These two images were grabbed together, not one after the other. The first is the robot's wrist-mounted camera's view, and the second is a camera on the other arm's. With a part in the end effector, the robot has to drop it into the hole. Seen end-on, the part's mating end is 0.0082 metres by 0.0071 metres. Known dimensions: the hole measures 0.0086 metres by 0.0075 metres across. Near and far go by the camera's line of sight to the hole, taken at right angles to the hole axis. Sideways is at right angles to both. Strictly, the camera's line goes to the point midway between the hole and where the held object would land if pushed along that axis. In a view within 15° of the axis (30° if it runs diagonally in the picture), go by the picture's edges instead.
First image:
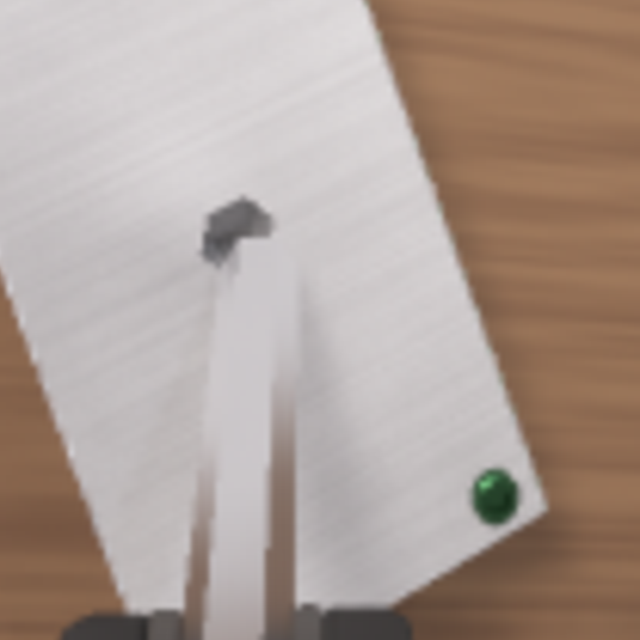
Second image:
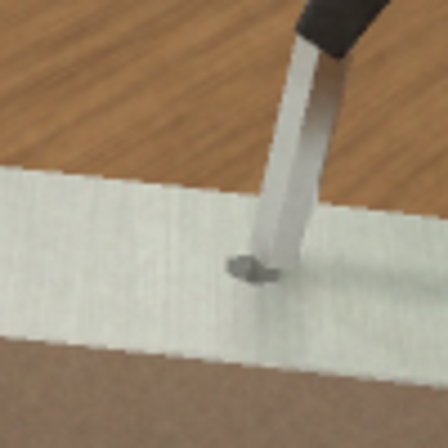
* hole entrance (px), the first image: [237, 236]
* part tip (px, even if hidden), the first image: [259, 266]
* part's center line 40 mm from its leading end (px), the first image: [242, 554]
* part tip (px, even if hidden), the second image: [275, 252]
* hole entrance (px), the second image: [253, 269]
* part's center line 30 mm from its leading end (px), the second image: [314, 92]
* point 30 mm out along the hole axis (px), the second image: [284, 72]
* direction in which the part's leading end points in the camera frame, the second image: [-0.04, 0.61, 0.79]
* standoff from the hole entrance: 3 mm
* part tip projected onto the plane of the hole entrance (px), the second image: [272, 268]
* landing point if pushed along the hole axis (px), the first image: [253, 256]
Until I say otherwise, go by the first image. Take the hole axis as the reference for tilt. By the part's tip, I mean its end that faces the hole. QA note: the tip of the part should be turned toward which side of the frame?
Left
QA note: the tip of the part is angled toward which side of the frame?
Right
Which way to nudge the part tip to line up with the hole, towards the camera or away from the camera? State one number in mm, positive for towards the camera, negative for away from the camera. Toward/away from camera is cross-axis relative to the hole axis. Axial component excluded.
+3
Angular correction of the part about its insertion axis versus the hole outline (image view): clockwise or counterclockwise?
counterclockwise
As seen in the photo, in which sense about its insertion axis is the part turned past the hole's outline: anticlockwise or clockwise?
clockwise
